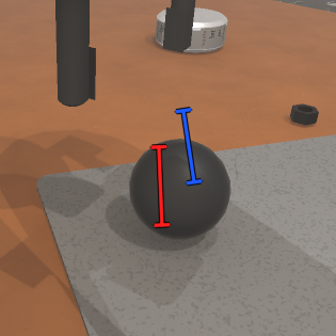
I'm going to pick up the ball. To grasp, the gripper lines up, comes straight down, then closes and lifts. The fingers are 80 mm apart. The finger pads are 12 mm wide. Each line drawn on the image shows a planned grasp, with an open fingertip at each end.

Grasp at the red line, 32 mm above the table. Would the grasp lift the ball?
Yes.
